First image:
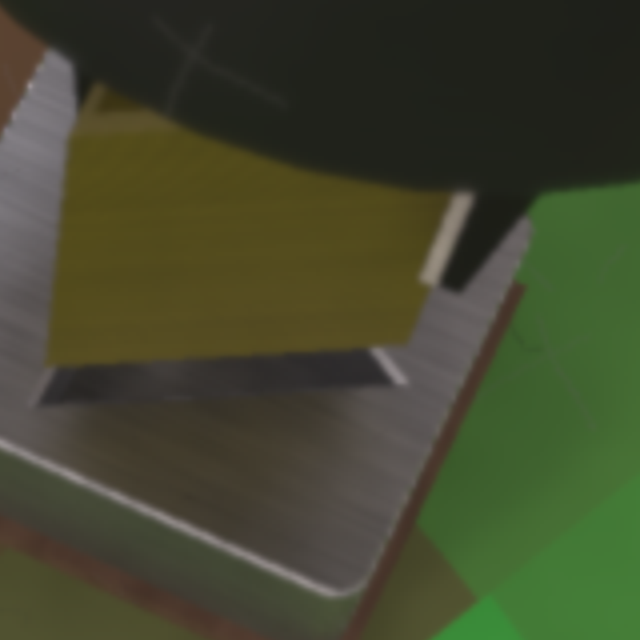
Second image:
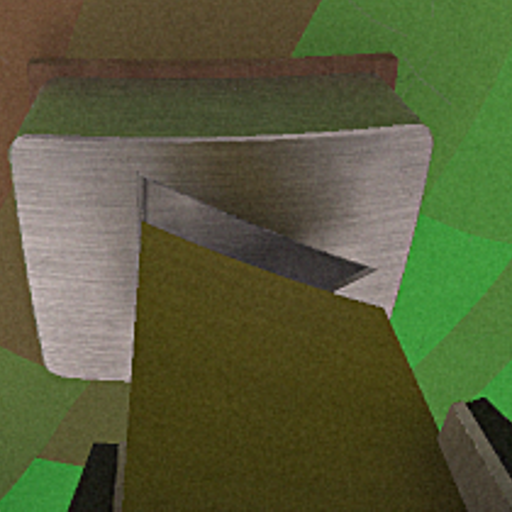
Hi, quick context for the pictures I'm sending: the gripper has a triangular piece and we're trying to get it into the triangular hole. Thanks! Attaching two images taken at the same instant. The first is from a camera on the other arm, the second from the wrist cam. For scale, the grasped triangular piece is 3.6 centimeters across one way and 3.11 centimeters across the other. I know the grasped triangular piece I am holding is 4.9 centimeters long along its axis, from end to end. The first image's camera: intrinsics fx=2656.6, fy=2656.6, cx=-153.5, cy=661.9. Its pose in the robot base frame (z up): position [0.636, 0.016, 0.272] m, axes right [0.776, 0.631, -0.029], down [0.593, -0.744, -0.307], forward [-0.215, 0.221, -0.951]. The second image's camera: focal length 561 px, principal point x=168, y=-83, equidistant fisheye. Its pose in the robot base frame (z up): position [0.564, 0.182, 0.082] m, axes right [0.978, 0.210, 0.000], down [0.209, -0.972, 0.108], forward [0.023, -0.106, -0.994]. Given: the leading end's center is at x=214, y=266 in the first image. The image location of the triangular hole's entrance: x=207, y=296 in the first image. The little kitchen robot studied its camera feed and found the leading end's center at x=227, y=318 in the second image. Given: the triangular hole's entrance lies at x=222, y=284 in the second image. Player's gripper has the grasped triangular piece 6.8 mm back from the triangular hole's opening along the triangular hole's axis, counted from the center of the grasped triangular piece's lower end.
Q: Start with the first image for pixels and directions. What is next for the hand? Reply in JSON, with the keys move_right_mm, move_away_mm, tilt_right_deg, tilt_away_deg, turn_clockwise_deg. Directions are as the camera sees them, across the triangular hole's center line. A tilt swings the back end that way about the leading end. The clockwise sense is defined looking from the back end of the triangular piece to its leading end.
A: {"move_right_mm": -0.1, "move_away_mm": 0.0, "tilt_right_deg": 0, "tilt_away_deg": 0, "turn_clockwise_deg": 0}
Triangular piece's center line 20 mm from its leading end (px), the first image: x=236, y=171
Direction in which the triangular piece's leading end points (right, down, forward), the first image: [0.03, 0.31, 0.95]
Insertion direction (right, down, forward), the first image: [0.03, 0.31, 0.95]
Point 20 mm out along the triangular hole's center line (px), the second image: x=235, y=395
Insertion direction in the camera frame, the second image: [0.00, -0.11, 0.99]
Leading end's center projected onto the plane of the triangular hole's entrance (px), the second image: x=222, y=284
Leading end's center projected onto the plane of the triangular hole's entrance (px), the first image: x=207, y=296

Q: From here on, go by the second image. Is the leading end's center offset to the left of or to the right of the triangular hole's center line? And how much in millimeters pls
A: Right, 0.1 mm

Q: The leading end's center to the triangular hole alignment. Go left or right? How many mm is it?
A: Left, 0.1 mm
